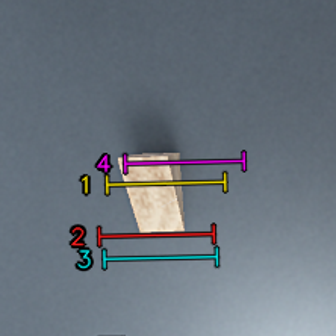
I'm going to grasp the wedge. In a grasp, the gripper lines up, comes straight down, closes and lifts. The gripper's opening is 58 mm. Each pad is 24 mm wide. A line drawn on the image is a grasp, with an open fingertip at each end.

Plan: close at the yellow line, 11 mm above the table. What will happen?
It's held firmly, and lifts cleanly.
